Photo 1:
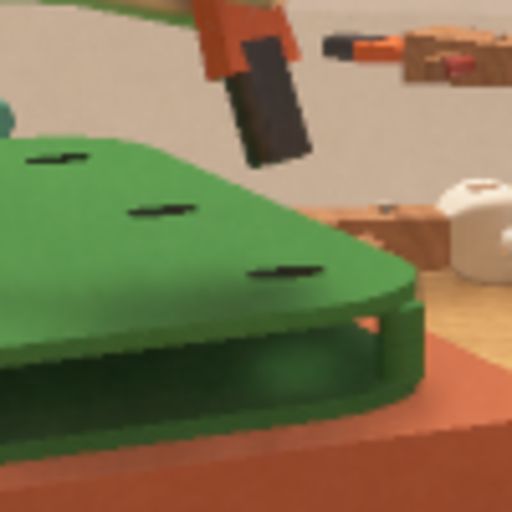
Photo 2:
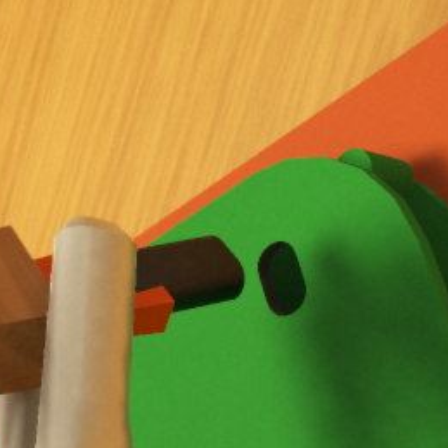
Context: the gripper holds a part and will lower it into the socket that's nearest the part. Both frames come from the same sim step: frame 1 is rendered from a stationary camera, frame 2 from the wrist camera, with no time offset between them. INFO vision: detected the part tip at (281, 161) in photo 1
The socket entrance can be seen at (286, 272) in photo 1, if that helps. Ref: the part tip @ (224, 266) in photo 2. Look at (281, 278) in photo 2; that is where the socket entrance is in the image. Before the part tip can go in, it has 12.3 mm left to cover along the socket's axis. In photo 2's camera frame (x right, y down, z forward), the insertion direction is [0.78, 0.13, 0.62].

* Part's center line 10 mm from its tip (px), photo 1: (254, 68)
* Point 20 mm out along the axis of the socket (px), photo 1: (279, 83)
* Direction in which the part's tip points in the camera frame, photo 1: [0.28, 0.96, -0.02]
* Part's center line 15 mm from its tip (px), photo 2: (98, 291)
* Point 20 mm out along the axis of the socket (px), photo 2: (151, 260)
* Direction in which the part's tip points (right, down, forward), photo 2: [0.88, -0.14, 0.45]
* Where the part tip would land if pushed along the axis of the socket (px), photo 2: (301, 277)
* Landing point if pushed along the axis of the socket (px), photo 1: (285, 278)

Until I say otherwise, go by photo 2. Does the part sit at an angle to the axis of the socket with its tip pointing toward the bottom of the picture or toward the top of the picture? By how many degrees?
16 deg up

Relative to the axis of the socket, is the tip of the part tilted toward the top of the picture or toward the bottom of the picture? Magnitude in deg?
16 deg up

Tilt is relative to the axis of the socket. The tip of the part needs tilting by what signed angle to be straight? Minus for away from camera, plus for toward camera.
-11°

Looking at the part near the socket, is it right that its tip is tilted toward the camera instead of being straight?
Yes

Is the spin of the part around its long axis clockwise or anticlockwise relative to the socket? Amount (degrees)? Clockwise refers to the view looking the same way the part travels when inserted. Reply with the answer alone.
24 deg anticlockwise

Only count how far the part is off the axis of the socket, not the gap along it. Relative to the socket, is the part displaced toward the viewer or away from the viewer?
Toward the viewer

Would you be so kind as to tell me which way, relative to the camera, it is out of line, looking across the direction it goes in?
Toward the camera

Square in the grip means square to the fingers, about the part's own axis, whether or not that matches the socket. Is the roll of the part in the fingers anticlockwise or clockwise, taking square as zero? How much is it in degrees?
24 deg anticlockwise

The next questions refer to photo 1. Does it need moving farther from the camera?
Yes.
